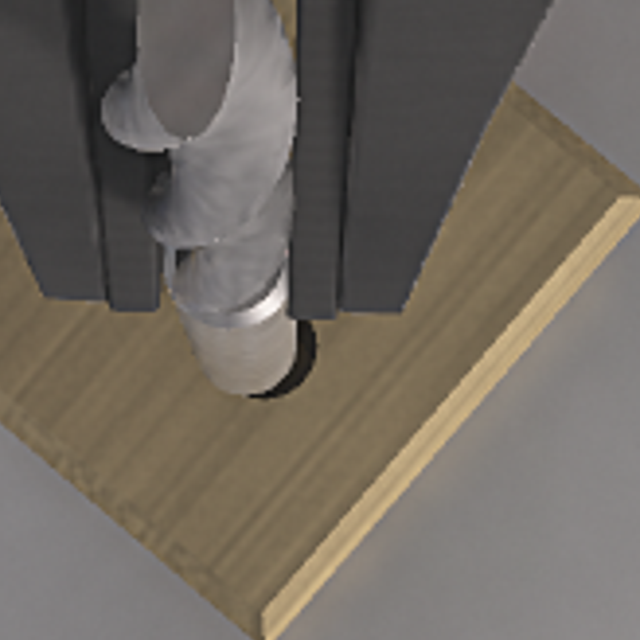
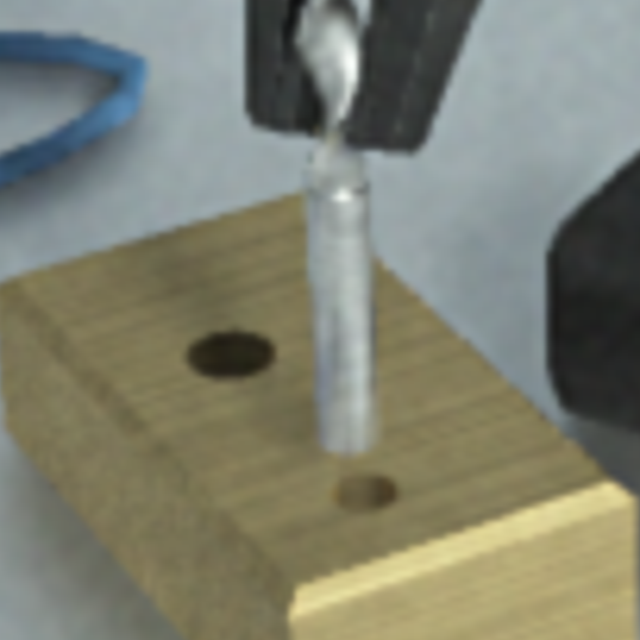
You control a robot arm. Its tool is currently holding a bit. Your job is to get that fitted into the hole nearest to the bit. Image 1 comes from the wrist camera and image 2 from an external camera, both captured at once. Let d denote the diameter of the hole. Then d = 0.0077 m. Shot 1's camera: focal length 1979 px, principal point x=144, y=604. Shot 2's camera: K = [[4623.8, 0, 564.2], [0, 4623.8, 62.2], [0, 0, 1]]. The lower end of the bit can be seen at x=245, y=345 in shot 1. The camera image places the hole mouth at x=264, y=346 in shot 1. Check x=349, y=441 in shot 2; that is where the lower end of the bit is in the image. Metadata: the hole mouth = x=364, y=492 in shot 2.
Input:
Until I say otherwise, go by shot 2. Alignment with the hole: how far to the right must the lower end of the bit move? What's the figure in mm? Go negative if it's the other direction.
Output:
1.4
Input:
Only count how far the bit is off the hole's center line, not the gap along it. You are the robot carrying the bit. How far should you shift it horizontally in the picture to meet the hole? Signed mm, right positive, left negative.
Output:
+1.4 mm
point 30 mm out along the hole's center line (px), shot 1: x=255, y=276
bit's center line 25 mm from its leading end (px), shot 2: x=339, y=247
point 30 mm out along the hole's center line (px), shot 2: x=353, y=261
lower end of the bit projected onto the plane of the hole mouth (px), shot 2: x=351, y=494
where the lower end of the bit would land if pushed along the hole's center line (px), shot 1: x=247, y=358
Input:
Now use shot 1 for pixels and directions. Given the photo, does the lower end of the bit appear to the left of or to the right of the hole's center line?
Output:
left
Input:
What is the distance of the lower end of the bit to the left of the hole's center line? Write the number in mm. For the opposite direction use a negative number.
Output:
1.2
